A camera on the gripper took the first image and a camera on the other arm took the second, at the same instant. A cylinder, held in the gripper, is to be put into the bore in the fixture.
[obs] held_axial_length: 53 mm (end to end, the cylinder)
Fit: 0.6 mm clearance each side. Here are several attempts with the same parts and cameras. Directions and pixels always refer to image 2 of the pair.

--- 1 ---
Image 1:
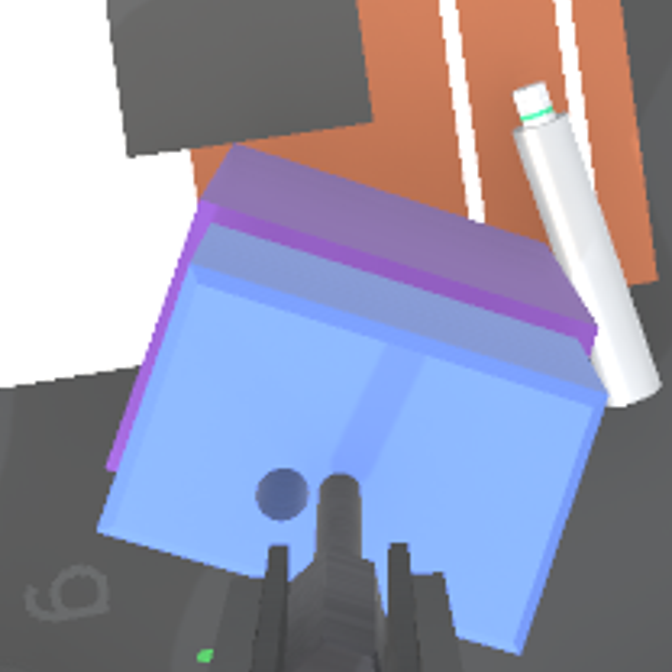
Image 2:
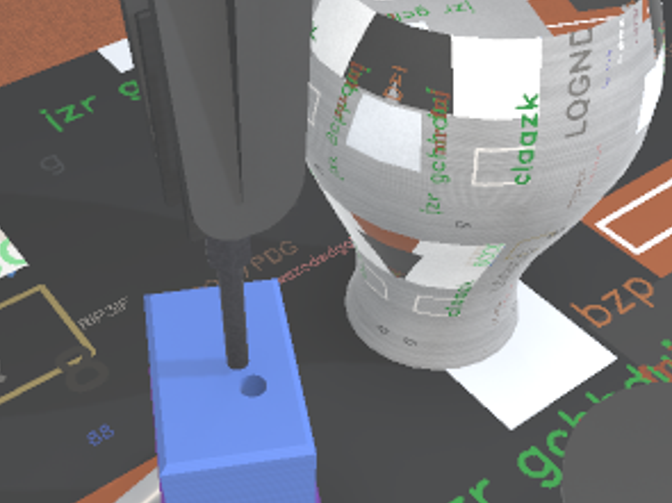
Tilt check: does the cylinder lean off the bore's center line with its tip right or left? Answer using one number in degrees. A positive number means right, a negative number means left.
0.0
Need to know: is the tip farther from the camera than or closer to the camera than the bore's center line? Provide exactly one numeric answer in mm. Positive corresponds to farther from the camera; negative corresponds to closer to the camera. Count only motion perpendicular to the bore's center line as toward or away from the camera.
6
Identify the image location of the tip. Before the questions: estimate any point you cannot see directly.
[237, 361]
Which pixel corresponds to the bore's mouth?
[252, 385]
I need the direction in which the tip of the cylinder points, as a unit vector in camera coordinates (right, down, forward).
[0.02, 0.63, 0.78]
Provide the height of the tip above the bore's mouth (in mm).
2

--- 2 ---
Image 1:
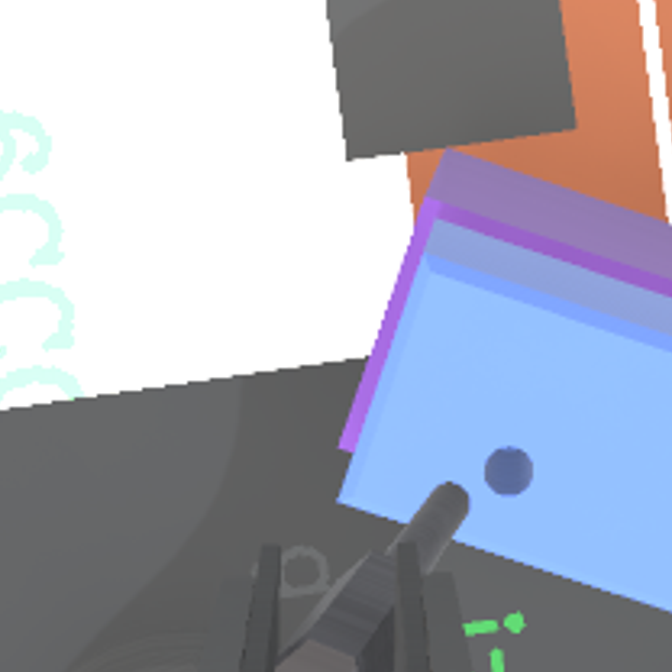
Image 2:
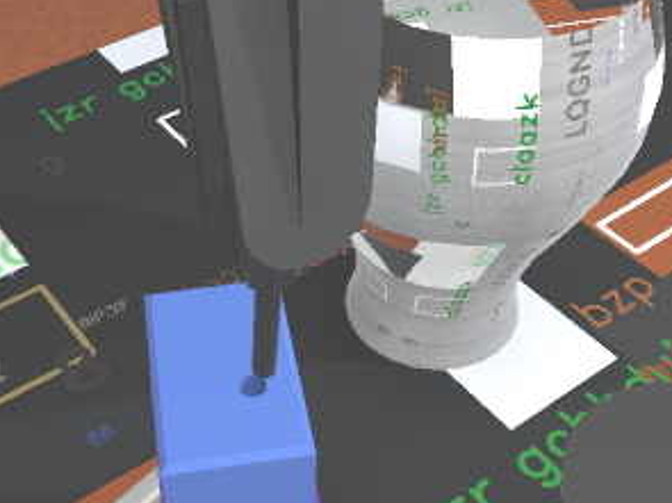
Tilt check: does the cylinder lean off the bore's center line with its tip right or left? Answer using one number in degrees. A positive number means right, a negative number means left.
-3.2
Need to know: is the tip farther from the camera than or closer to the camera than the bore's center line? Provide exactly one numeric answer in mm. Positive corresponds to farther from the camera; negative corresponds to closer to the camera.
-6
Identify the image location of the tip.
[263, 367]
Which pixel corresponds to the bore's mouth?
[252, 385]
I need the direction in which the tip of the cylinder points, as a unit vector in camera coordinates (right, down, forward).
[-0.05, 0.50, 0.86]
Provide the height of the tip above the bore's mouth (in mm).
13

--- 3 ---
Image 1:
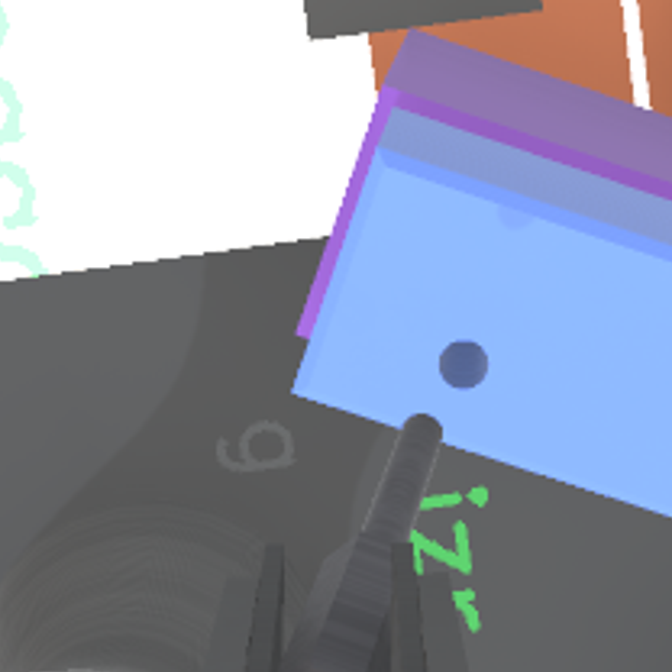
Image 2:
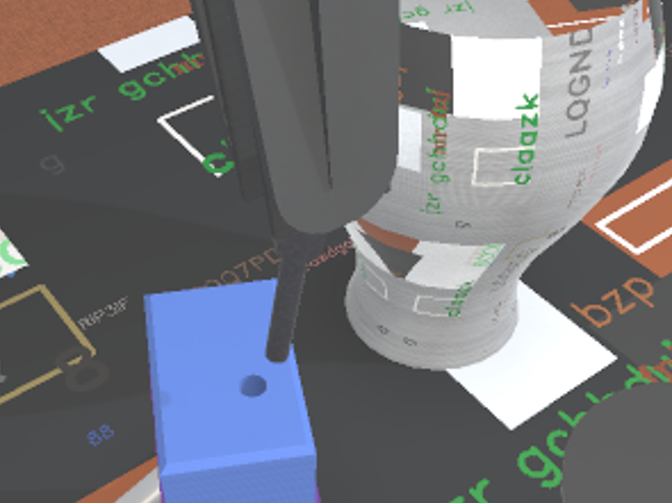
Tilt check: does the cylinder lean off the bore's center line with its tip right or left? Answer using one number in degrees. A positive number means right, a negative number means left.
-7.5
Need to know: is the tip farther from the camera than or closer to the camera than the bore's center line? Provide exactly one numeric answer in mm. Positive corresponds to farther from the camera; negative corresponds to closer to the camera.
-2
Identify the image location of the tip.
[276, 353]
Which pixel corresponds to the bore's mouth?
[252, 385]
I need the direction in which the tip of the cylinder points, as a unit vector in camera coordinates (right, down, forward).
[-0.11, 0.58, 0.80]
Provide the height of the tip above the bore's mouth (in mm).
13

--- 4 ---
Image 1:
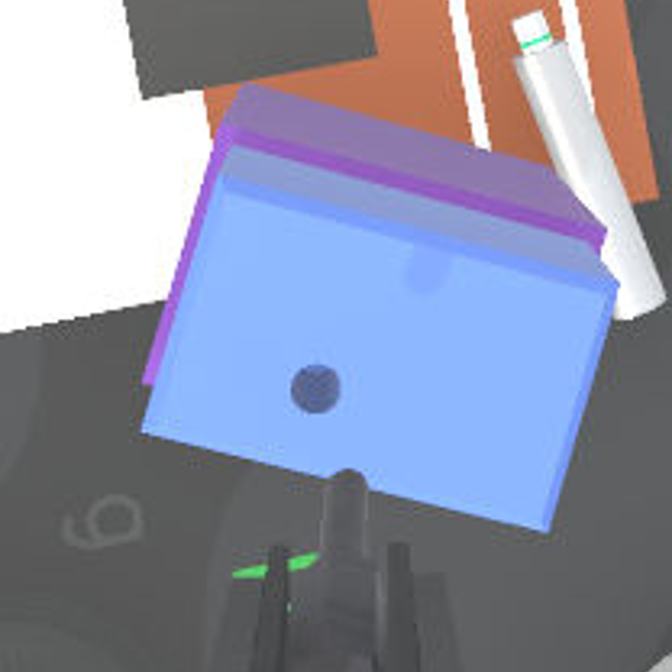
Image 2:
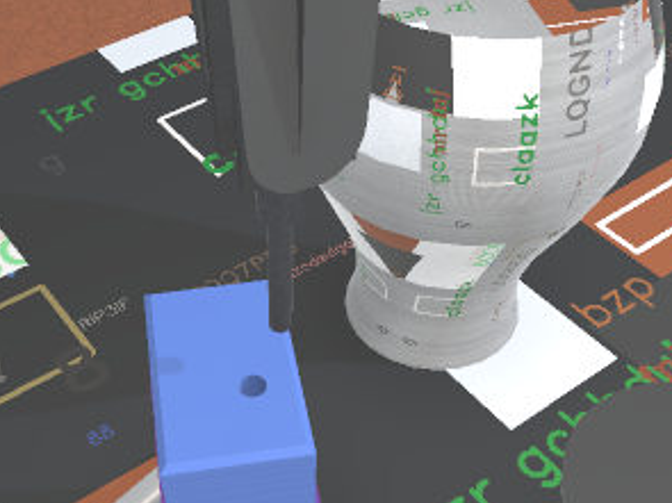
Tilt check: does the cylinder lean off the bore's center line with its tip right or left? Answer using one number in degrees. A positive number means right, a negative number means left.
-0.7
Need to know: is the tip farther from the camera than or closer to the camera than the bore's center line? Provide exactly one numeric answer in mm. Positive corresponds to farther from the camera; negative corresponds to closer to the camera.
7
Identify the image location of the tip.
[280, 324]
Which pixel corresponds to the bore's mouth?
[252, 385]
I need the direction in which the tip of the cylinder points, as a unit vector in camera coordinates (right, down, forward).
[0.01, 0.61, 0.79]
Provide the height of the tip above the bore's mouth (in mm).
12
